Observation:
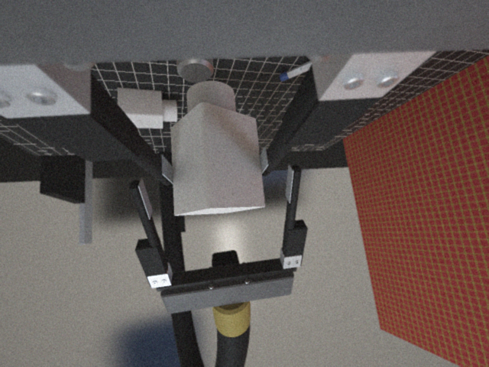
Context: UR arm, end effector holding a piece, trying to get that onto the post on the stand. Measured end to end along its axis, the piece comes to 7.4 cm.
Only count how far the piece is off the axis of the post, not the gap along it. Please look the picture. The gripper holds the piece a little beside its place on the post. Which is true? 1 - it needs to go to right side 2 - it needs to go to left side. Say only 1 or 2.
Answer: 2
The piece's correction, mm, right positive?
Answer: -8.2 mm
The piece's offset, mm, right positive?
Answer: 8.2 mm
